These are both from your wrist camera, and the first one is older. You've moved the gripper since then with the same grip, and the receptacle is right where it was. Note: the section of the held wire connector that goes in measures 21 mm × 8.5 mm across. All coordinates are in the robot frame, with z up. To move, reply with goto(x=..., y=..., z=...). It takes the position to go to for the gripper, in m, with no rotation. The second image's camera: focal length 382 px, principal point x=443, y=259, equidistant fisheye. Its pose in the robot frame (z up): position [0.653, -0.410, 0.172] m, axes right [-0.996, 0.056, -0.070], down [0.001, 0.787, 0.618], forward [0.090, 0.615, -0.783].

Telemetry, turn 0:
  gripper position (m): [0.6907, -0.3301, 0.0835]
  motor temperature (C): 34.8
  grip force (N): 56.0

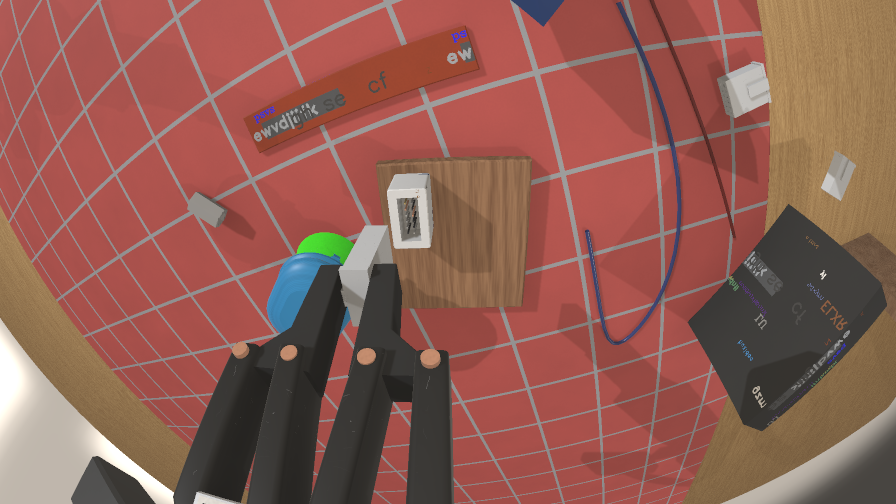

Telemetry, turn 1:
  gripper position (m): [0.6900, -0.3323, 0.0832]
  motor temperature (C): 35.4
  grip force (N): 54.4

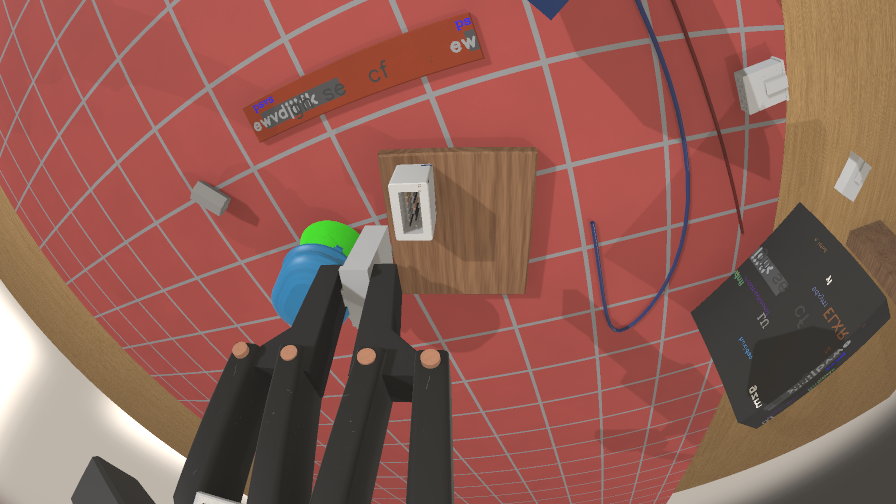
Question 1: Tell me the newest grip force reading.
54.4 N
